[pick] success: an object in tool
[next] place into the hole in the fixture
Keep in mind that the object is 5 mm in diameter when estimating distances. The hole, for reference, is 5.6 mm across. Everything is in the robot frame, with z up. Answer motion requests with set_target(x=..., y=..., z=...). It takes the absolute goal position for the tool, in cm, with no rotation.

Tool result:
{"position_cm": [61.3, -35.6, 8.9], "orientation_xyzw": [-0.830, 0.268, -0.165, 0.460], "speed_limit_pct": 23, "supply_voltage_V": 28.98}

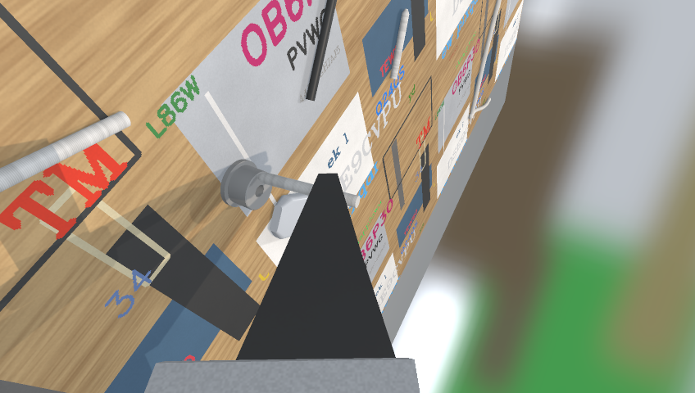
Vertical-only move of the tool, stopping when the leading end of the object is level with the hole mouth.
set_target(x=61.3, y=-35.6, z=8.9)
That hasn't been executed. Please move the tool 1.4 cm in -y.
set_target(x=61.3, y=-37.0, z=8.9)
